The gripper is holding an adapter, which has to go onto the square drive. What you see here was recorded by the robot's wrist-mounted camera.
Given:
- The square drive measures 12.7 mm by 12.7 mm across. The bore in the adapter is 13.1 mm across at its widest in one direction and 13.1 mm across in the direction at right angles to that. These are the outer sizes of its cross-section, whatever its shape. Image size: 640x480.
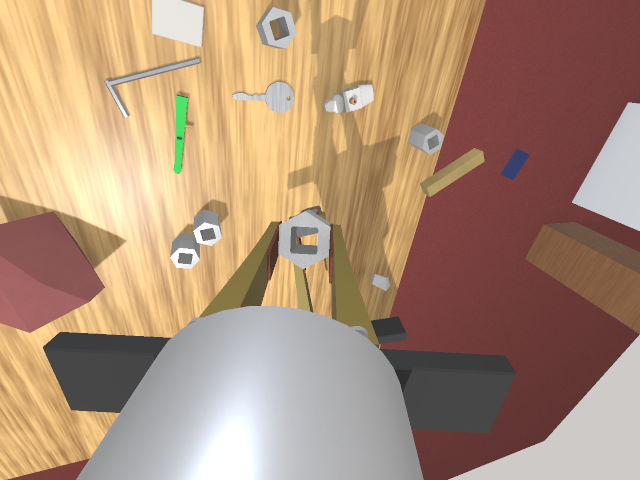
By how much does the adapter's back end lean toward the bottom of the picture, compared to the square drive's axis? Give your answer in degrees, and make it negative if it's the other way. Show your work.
Leading end at (307, 233)
30 mm back along its center line: (304, 240)
If it were straight, that would be at (304, 240)
The difference has a component of 0.0 px toward the bottom of the picture
At about 2.06 px/mm, that's 0.0 / 2.06 = 0.0 mm
Its back end leans asin(0.0 / 30) = 0° that way
Answer: 0
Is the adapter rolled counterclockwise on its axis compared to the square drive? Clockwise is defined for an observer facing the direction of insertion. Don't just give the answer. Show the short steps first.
Across its leading end, its midline runs from (286, 232) to (329, 234)
Matched to the square drive, that would run from (287, 238) to (328, 229)
So it's rolled about 16° clockwise
Answer: No
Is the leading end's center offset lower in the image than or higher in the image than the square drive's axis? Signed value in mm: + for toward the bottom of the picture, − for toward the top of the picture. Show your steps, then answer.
Leading end at (307, 233), square drive at (305, 224)
Gap along the axis ≈ 2.3 mm
Pushed straight on, it lands at (308, 233)
Its miss has a component of 8.5 px toward the bottom of the picture
Scale that way ≈ 1.7 px/mm
Offset = 8.5 / 1.7 = 5.0 mm
Answer: +5.0
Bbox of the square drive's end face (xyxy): [292, 211, 318, 237]
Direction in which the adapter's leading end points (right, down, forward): [0.02, -0.13, 0.99]
